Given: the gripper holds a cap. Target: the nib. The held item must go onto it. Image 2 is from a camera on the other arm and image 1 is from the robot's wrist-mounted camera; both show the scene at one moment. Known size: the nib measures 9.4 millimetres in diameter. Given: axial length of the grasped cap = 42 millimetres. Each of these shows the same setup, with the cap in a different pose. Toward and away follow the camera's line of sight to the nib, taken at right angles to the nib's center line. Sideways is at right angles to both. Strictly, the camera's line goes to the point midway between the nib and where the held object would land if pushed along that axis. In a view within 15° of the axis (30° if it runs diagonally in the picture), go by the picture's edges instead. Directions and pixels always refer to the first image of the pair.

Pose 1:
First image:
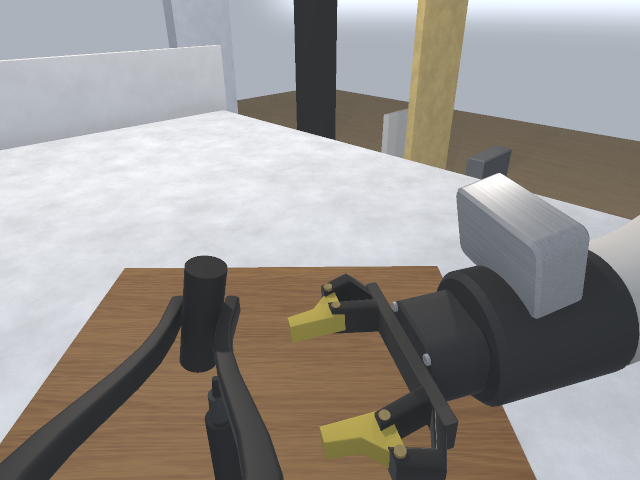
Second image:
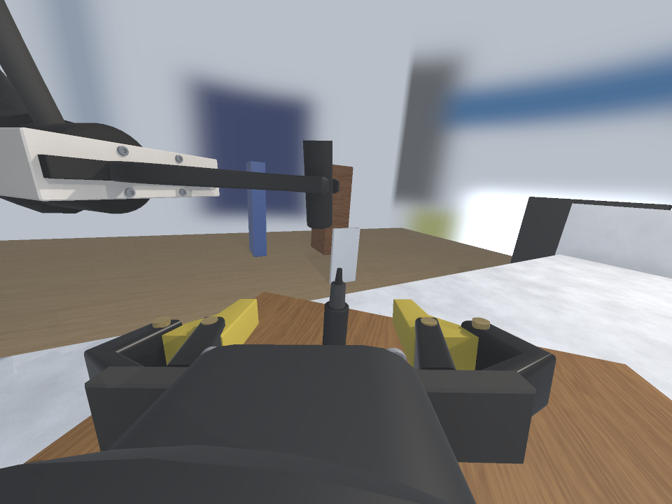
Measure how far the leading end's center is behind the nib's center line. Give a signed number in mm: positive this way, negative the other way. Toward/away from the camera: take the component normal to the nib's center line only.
-12.4
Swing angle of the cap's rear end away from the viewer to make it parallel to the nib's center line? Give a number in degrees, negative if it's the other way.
4

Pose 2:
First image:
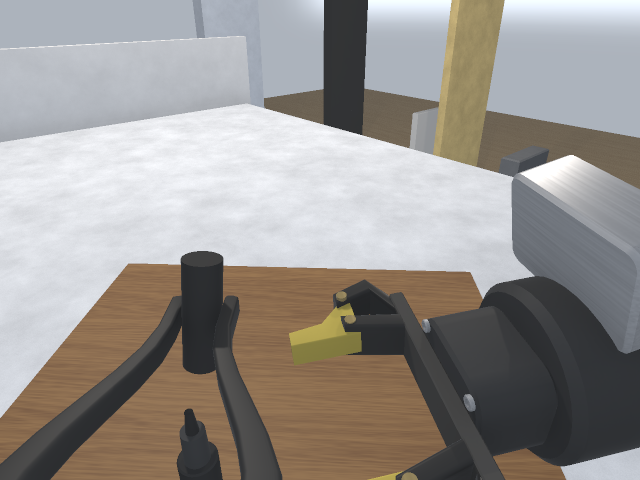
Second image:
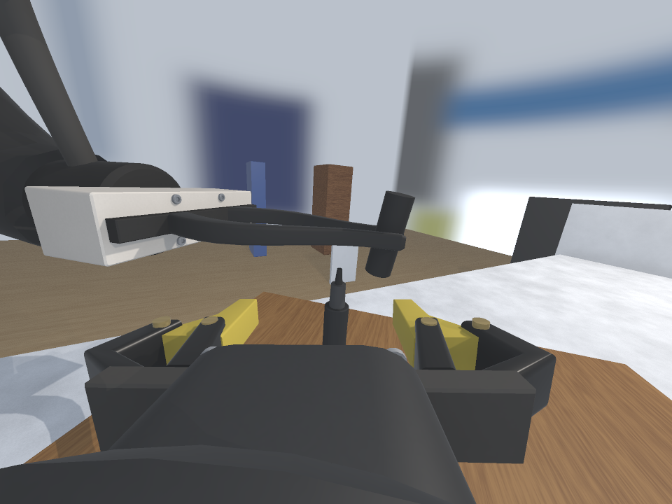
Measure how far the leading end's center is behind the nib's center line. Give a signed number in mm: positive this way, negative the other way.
19.7
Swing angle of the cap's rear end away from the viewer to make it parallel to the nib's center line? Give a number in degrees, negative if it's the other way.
-6
